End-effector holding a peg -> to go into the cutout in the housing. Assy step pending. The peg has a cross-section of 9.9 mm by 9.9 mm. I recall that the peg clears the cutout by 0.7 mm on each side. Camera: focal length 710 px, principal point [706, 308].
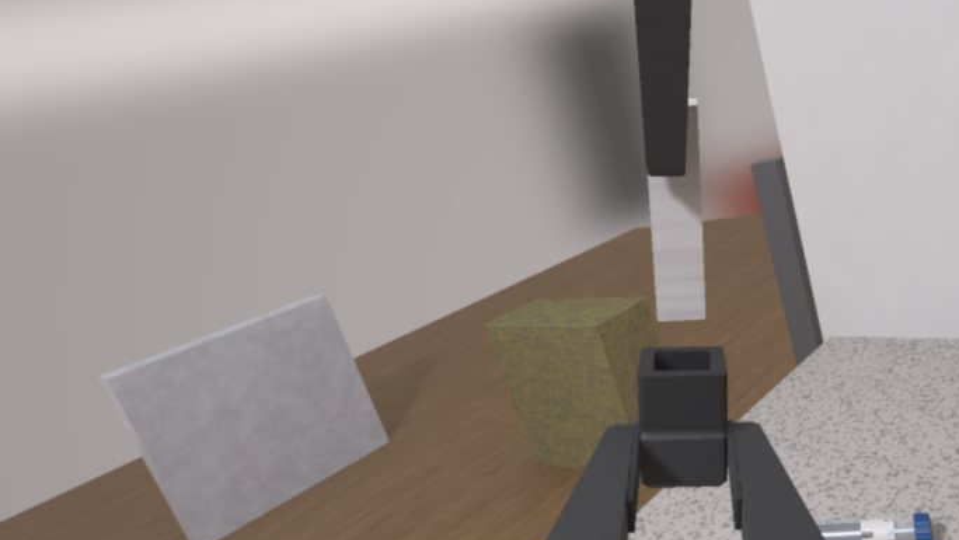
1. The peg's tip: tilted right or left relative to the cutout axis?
Right

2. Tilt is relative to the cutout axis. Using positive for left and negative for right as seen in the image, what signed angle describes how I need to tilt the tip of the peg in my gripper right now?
2°

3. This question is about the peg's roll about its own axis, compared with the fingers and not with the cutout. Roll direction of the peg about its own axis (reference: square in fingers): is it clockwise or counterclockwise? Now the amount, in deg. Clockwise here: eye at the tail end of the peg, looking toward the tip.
0°

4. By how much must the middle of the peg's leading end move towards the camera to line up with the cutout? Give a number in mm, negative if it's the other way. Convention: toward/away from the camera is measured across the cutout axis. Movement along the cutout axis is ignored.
14

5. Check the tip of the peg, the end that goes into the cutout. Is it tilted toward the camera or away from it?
Away from it

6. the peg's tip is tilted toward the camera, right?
no

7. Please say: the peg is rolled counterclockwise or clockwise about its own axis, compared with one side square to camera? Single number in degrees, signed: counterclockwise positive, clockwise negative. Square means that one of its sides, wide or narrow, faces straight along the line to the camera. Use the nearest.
-1

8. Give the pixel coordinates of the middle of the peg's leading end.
[681, 310]

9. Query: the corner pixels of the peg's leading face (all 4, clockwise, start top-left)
[658, 302], [704, 300], [705, 319], [657, 321]

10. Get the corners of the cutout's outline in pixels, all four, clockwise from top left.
[654, 351], [710, 350], [712, 370], [652, 371]

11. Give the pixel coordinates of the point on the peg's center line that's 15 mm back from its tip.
[678, 243]

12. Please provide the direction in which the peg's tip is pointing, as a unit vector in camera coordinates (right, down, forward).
[0.03, 0.92, 0.40]

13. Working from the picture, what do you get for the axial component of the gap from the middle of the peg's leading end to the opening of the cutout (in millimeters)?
6

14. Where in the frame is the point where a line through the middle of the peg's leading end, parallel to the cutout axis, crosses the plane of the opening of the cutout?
[682, 339]

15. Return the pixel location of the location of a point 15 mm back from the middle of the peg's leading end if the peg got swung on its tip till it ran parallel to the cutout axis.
[680, 240]
